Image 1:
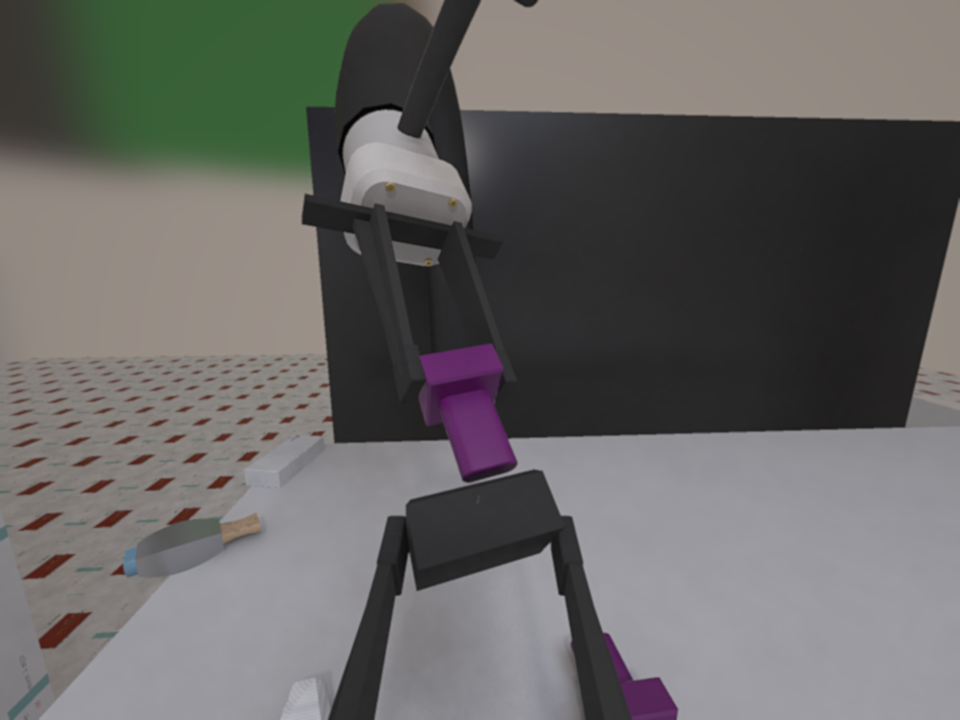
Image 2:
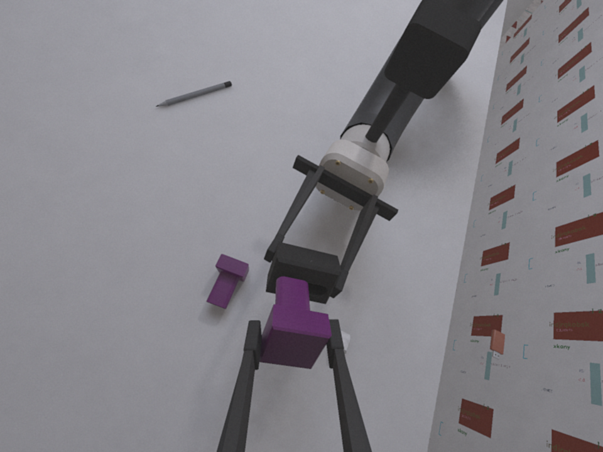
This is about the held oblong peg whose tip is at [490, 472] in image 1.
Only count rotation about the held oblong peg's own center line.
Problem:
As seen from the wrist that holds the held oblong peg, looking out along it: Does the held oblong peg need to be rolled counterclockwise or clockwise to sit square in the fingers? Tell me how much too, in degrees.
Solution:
counterclockwise, 17°
